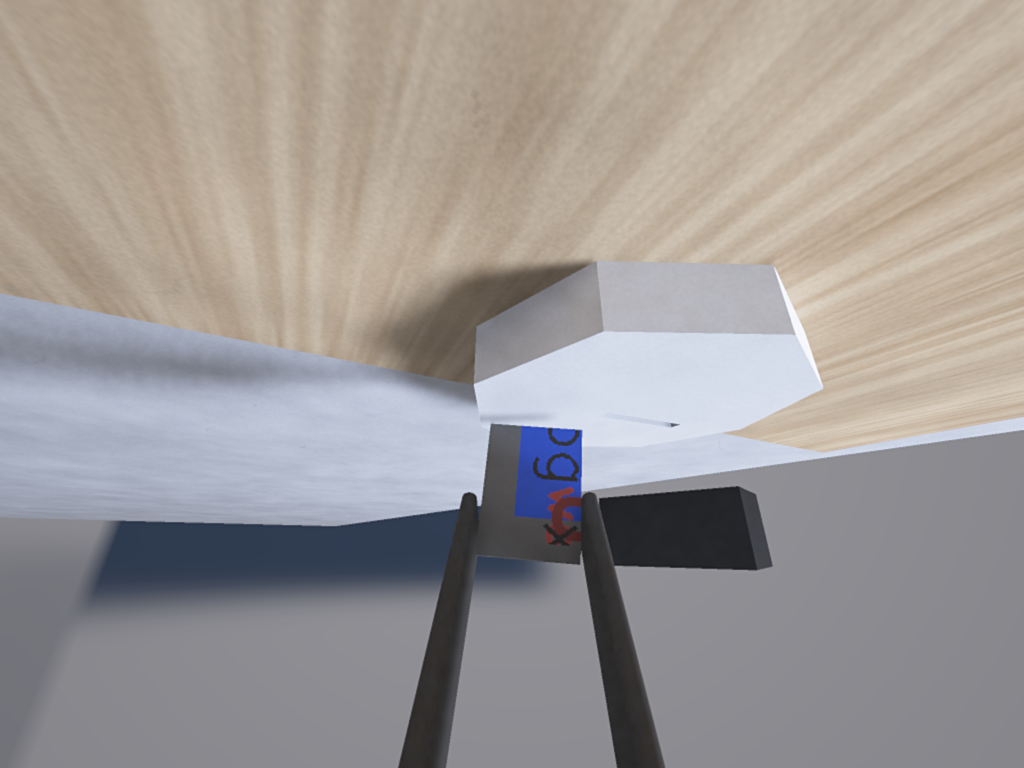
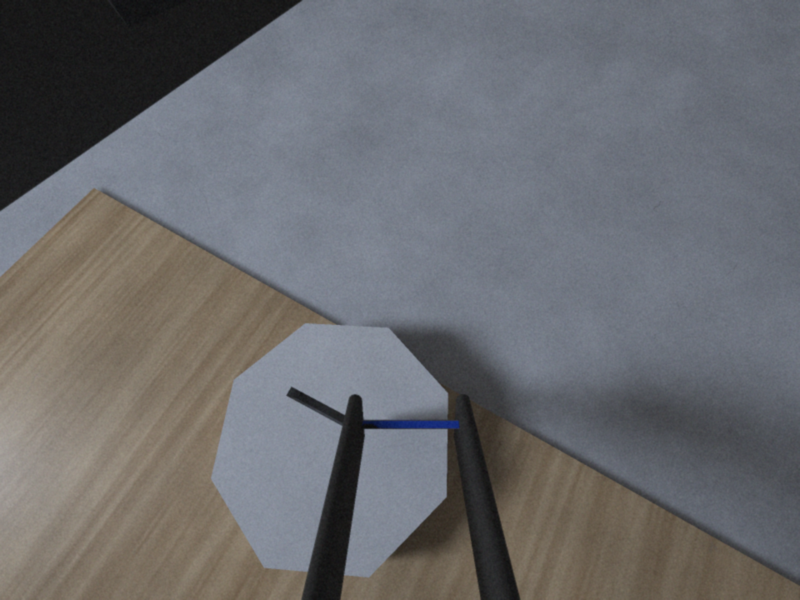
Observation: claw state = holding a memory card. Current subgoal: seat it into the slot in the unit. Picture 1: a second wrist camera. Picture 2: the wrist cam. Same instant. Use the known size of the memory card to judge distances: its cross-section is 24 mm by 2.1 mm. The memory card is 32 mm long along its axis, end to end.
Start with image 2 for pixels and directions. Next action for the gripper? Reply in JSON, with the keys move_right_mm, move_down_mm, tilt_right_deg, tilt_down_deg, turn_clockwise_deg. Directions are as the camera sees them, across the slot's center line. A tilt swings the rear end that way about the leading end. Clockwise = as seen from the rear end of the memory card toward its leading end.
{"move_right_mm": -29.4, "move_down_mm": -5.1, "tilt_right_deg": -5, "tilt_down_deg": -2, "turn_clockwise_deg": 26}
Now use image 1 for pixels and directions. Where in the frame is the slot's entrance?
(641, 420)
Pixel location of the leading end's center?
(536, 427)
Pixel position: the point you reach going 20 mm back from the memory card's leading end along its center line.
(531, 506)
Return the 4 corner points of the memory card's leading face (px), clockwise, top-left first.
(490, 423), (582, 429), (581, 431), (491, 425)
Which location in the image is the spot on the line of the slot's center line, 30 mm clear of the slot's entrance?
(656, 536)
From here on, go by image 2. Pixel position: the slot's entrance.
(319, 407)
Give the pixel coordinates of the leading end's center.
(403, 422)
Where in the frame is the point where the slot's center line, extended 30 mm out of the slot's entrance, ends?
(291, 400)
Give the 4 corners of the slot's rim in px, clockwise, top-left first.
(291, 386), (353, 419), (348, 429), (286, 395)
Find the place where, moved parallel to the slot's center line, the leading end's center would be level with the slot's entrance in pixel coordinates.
(403, 422)
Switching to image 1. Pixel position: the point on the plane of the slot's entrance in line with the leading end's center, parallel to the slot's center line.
(535, 416)
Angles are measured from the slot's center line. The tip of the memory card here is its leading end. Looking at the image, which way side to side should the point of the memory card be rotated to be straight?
Left
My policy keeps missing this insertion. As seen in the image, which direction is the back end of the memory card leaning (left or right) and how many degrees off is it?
Left, 4 degrees
